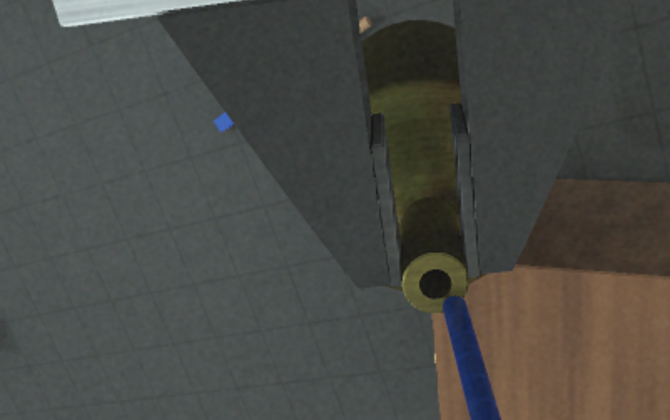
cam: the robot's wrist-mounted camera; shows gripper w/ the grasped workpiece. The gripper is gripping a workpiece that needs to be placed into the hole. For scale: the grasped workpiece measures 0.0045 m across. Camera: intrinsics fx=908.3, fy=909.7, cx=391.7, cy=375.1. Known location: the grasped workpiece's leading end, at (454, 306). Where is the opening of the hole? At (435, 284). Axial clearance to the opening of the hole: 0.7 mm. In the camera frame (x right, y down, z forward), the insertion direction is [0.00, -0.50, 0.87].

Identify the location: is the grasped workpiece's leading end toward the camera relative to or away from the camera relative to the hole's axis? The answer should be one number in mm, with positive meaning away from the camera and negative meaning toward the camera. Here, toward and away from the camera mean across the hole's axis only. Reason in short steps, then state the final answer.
Tip at (454, 306), hole at (435, 284)
Gap along the axis ≈ 0.7 mm
Pushed straight in, it lands at (454, 304)
Its miss has a component of 22.8 px away from the camera
Scale that way ≈ 4.86 px/mm
Offset = 22.8 / 4.86 = 4.7 mm
=> 4.7

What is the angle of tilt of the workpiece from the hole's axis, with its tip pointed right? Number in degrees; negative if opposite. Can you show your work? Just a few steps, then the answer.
Tip at (454, 306)
30 mm back along its center line: (478, 394)
If it were straight, that would be at (465, 387)
The difference has a component of 12.2 px right
At about 6.29 px/mm, that's 12.2 / 6.29 = 1.9 mm
Its back end leans asin(1.9 / 30) = 4° that way, so its tip points left
=> -4

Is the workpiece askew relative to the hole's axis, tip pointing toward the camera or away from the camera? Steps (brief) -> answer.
Tip at (454, 306)
30 mm back along its center line: (478, 394)
If it were straight, that would be at (465, 387)
The difference has a component of 8.3 px away from the camera
At about 5.38 px/mm, that's 8.3 / 5.38 = 1.5 mm
Its back end leans asin(1.5 / 30) = 3° that way, so its tip points toward the camera
=> Toward

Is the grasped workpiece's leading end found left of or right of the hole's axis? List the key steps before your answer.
Tip at (454, 306), hole at (435, 284)
Gap along the axis ≈ 0.7 mm
Pushed straight in, it lands at (454, 304)
Its miss has a component of 16.2 px right
Scale that way ≈ 5.35 px/mm
Offset = 16.2 / 5.35 = 3.0 mm
=> Right

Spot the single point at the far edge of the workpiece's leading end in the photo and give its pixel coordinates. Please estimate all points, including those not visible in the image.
(455, 317)

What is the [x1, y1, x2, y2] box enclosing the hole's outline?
[419, 269, 451, 299]

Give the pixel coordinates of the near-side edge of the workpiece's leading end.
(453, 295)

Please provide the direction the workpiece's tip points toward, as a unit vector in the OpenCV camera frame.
[-0.07, -0.53, 0.84]

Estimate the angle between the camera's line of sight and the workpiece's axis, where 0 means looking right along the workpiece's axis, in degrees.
29°

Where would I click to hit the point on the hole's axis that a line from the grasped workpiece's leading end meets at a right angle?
(435, 285)
